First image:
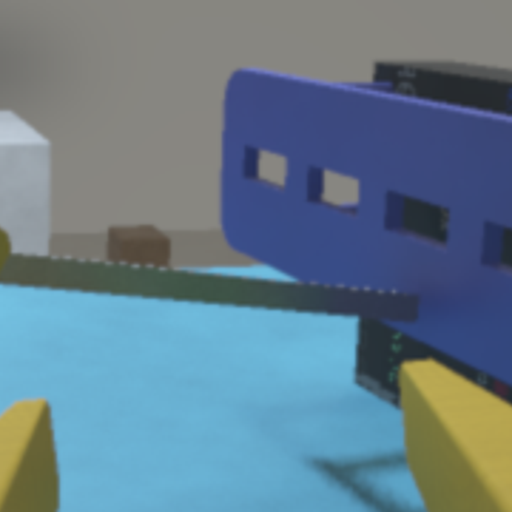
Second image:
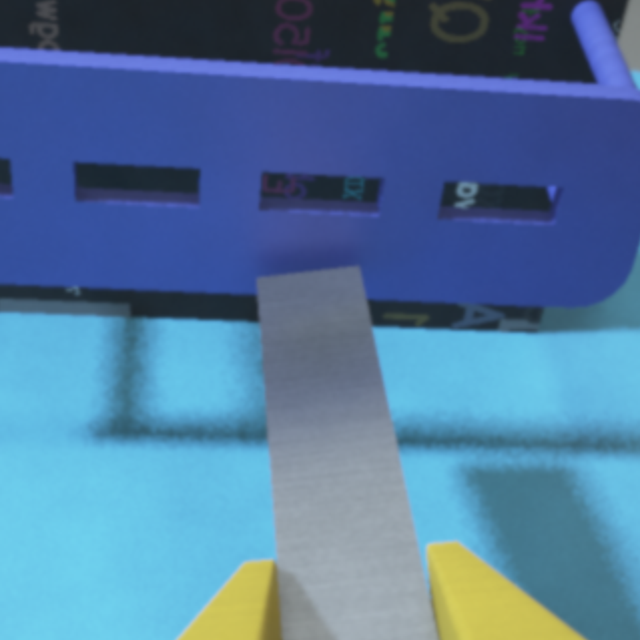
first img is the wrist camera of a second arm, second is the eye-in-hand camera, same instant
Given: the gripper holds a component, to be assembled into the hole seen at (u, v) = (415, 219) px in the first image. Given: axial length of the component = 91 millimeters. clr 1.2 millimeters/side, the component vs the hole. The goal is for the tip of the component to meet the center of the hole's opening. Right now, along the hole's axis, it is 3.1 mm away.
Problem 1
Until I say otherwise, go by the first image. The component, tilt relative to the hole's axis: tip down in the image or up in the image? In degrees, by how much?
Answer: down, 9.0 degrees
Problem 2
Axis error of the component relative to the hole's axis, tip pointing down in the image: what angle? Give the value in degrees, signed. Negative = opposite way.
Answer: 9.0
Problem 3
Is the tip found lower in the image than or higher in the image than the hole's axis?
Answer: lower
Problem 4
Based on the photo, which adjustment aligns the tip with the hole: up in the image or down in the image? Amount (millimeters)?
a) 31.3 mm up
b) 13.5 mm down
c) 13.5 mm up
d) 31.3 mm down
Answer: c
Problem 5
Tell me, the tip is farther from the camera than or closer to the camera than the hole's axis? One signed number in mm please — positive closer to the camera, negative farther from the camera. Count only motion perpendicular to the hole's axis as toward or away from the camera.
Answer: -4.3
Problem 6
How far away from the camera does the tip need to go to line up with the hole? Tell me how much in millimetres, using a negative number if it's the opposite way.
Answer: -4.3
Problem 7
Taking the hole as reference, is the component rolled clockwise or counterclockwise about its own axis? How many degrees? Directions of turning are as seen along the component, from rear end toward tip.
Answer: counterclockwise, 10.1 degrees
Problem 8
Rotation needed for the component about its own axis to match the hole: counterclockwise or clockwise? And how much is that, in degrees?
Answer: clockwise, 10.1 degrees
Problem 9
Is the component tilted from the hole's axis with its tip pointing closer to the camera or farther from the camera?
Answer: farther
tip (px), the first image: (390, 305)
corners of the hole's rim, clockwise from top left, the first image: (386, 189), (449, 208), (446, 252), (383, 229)
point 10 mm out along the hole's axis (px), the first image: (361, 222)
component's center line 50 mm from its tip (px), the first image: (103, 277)
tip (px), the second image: (309, 284)
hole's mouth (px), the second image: (321, 194)
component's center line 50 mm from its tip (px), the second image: (337, 483)
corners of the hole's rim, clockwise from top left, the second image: (261, 171), (385, 178), (379, 216), (258, 210)
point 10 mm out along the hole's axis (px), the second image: (325, 234)
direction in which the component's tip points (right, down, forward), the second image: [-0.08, -0.57, 0.82]
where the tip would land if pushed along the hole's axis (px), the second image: (308, 271)
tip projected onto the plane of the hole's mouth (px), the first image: (406, 304)
